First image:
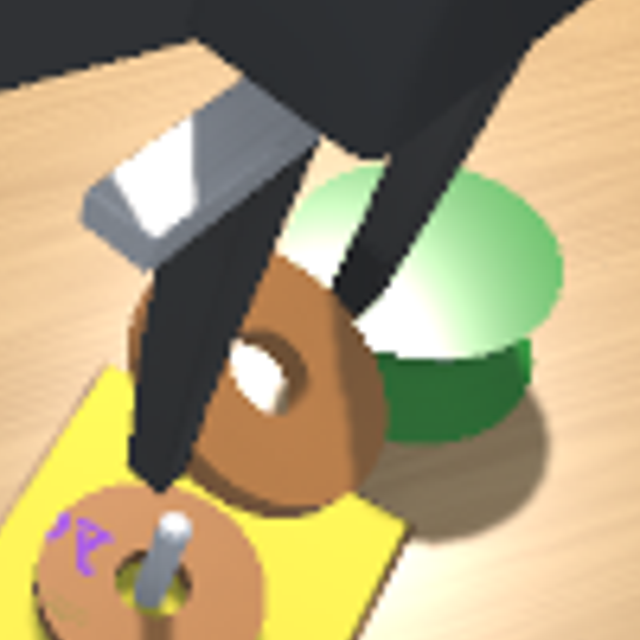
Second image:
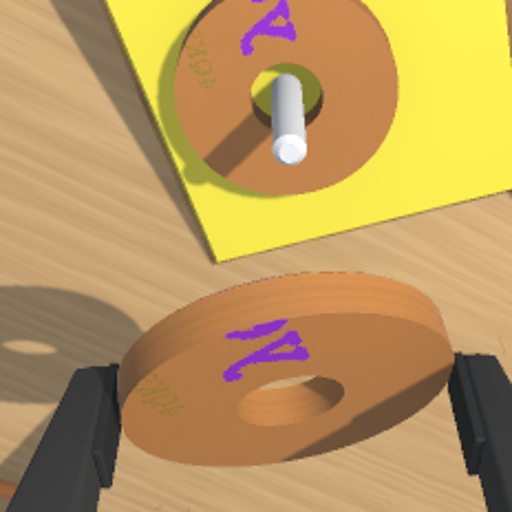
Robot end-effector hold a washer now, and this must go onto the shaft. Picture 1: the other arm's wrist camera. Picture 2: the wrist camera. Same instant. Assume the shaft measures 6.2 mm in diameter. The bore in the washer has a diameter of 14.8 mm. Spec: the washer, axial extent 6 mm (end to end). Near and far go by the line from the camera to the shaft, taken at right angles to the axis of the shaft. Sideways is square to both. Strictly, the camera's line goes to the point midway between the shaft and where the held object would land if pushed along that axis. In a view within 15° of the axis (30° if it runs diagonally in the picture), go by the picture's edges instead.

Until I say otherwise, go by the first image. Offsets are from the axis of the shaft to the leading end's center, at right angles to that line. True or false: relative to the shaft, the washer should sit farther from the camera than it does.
True
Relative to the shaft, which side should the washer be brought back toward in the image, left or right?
Left
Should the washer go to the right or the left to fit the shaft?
It should go to the left.
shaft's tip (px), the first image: (176, 525)
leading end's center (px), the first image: (250, 386)
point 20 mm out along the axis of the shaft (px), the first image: (199, 467)
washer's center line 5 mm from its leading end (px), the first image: (268, 373)
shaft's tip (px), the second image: (289, 153)
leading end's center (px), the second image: (282, 364)
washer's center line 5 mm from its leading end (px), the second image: (289, 396)
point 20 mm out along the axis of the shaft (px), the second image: (292, 214)
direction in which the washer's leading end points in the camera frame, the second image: [-0.19, -0.87, 0.46]
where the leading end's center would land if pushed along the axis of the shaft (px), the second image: (277, 171)
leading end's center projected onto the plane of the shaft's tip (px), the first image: (183, 545)
